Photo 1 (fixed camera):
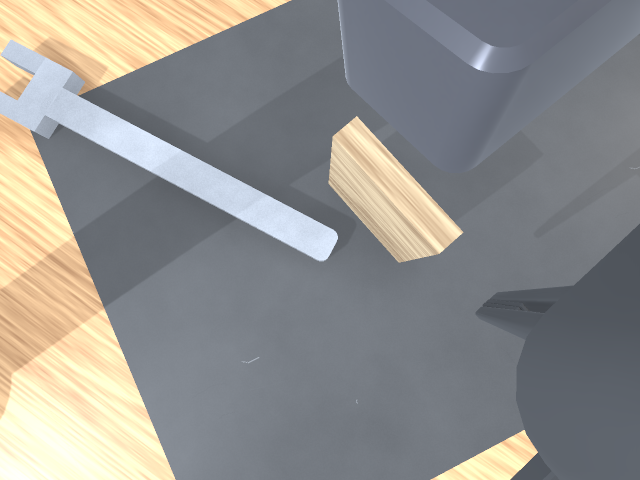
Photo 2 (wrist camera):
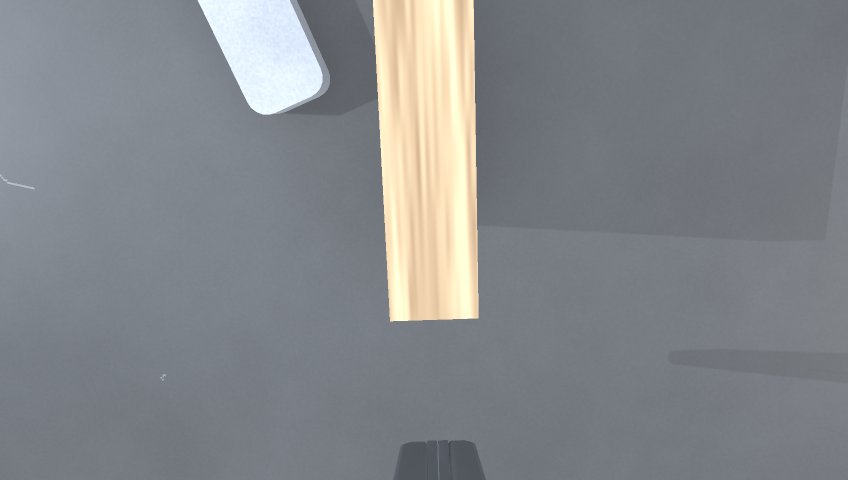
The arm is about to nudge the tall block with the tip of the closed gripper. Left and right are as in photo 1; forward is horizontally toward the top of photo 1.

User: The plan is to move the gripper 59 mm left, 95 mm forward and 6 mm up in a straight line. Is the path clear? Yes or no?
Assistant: No
